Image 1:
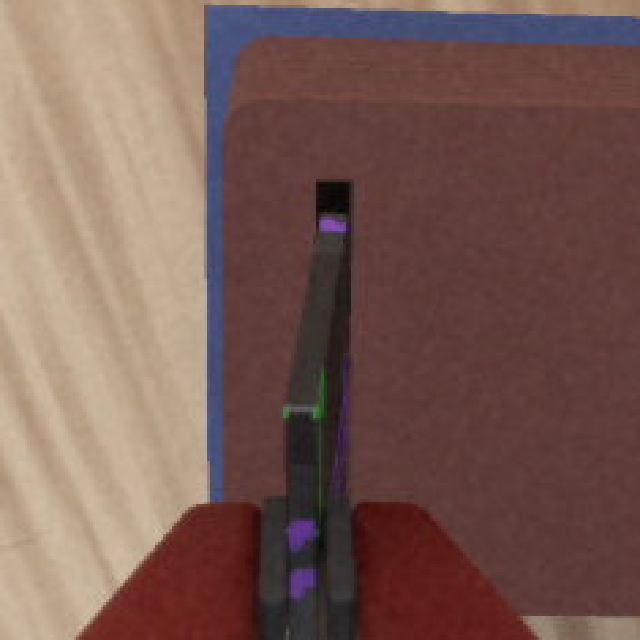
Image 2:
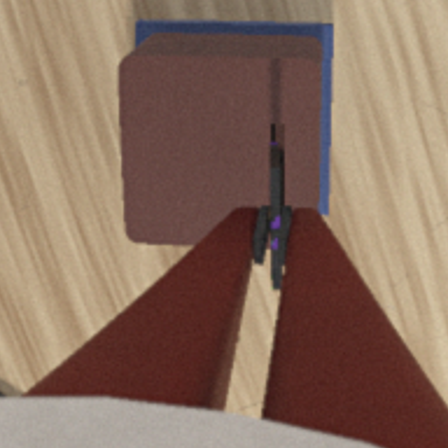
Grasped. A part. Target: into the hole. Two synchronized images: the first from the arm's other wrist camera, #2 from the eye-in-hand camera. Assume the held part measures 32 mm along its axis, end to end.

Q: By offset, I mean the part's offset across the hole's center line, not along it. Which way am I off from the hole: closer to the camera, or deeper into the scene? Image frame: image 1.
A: Closer to the camera.
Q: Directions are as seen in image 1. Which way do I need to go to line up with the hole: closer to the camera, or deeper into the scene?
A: Deeper into the scene.
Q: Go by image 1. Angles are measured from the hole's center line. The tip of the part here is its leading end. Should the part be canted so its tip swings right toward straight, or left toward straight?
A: Left
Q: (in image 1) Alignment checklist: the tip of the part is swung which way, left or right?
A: right
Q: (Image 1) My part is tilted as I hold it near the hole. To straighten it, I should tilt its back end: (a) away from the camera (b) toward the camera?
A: b
